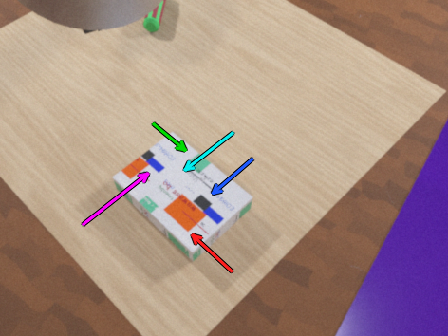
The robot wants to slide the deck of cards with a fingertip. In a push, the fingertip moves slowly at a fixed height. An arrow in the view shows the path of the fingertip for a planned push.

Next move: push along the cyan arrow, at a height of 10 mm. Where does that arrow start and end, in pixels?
From (232, 132) to (185, 169)

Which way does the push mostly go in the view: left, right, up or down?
left

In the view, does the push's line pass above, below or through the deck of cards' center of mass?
Above it

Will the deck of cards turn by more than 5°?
Yes.
